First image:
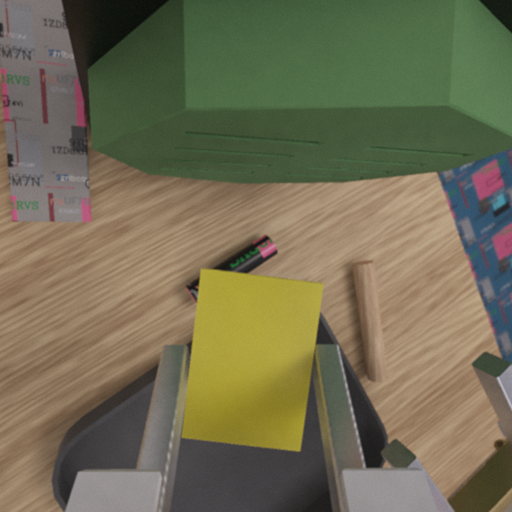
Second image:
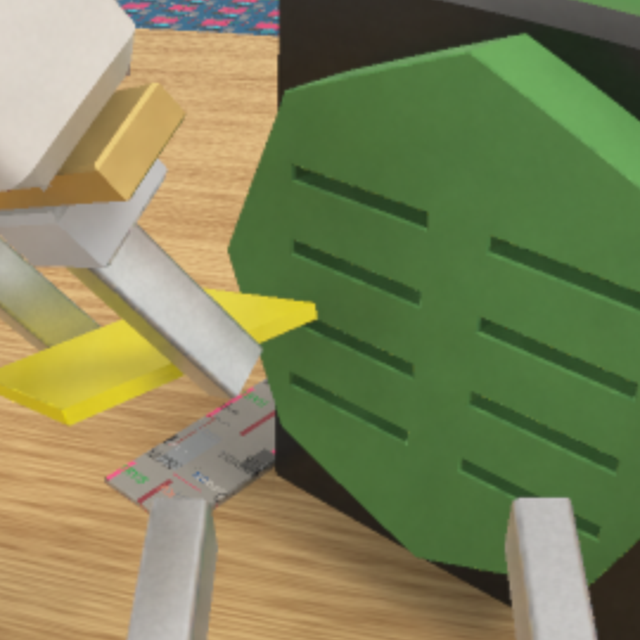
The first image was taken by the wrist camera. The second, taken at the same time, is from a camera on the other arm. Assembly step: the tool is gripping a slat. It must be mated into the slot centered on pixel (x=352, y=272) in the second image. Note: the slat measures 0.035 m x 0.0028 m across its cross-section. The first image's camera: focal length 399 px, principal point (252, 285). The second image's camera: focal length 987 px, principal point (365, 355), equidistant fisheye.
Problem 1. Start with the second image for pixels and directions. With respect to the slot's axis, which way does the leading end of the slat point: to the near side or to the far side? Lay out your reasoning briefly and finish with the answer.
Leading end at (257, 301)
50 mm back along its center line: (20, 398)
If it were straight, that would be at (43, 419)
The difference has a component of 12.3 px to the far side
At about 2.52 px/mm, that's 12.3 / 2.52 = 4.9 mm
Its back end leans asin(4.9 / 50) = 6° that way, so its leading end points to the near side
=> near side
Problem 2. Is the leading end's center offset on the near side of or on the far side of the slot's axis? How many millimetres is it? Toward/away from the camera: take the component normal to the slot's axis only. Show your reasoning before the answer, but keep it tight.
The second image: leading end at (257, 301), slot at (352, 272)
The first image: leading end at (262, 275), slot at (235, 152)
Let g be the gap along the axis, d the offset away from the second image's camera, and s the offset downward in the second image
s ≈ -4.1 mm
In the second image it looks 18.4 mm out along the axis: 0.71 g + 0.7 d + 0.01 s = 18.4
In the first image it looks 7.4 mm across the axis (right is positive): -0.91 d + 0.41 s = 7.4
Solving: g = 35.8 mm, d = -10.0 mm
=> near side, 10.0 mm
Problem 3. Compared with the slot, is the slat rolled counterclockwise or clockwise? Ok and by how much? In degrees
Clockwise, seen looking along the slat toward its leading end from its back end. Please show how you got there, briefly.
Across its leading end, its midline runs from (255, 294) to (258, 308)
Matched to the slot, that would run from (257, 295) to (257, 308)
So it's rolled about 19° counterclockwise
=> counterclockwise, 19°
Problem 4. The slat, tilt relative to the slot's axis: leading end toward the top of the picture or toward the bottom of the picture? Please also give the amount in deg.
down, 6°
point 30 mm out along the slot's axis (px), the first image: (236, 255)
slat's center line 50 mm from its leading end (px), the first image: (241, 442)
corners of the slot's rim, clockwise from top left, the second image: (292, 240), (419, 293), (418, 306), (292, 253)
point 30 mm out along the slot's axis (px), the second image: (258, 324)
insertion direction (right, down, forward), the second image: [0.62, -0.41, 0.68]
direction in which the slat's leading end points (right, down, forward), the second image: [0.72, -0.34, 0.61]
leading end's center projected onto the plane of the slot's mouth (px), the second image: (372, 240)
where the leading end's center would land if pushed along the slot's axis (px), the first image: (262, 147)
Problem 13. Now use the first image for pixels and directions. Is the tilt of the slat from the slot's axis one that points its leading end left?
no
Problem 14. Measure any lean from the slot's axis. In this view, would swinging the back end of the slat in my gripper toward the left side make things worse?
Yes
